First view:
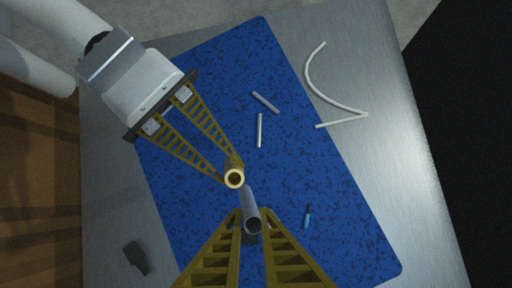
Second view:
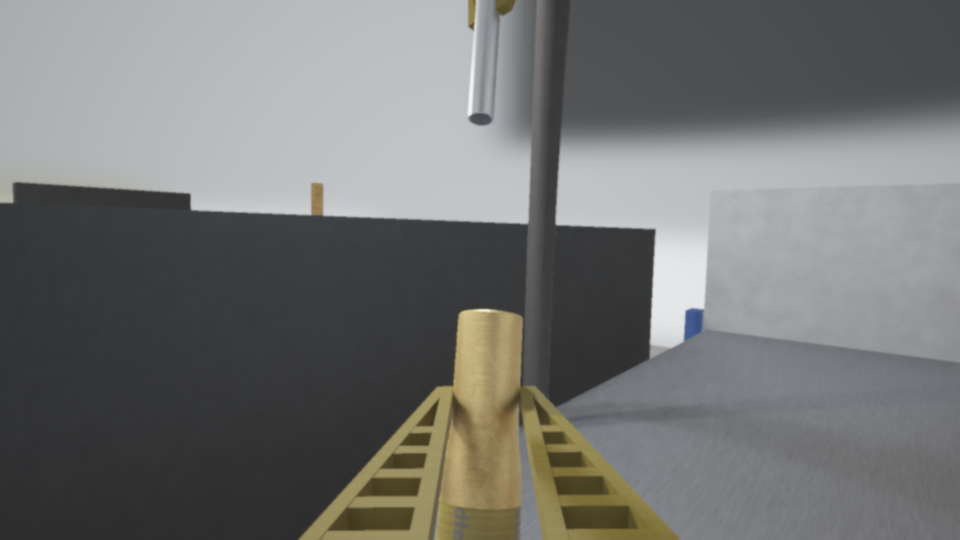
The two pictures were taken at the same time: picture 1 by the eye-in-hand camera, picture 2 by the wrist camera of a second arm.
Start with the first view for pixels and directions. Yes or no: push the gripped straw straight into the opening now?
No. Shift the gripped straw 6 mm left and 5 mm down in the image. Then push it straight in.
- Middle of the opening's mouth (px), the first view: (234, 178)
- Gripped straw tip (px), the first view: (244, 190)
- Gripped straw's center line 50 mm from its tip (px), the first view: (250, 211)
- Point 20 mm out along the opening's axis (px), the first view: (234, 182)
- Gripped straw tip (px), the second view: (480, 119)
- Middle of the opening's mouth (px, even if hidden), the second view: (490, 315)
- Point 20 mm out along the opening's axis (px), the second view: (494, 255)
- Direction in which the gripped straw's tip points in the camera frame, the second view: [-0.06, 0.96, -0.25]
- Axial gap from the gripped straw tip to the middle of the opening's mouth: 70 mm
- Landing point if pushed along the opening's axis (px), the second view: (467, 314)
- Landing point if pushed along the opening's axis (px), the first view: (240, 173)
